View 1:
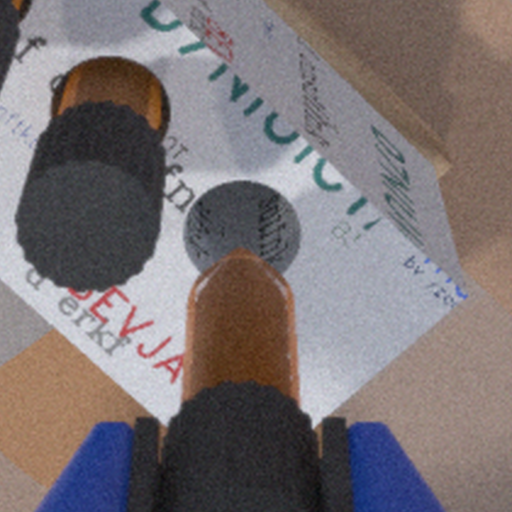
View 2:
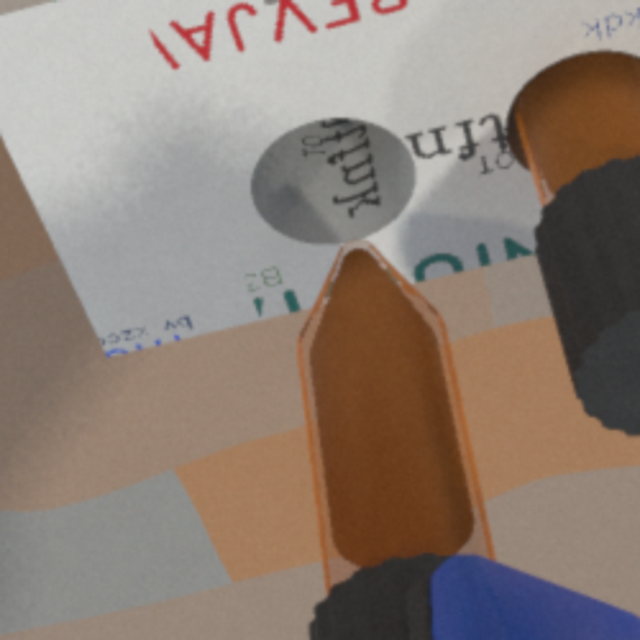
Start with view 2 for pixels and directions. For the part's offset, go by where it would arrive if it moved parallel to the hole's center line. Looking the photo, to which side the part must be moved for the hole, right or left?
Left
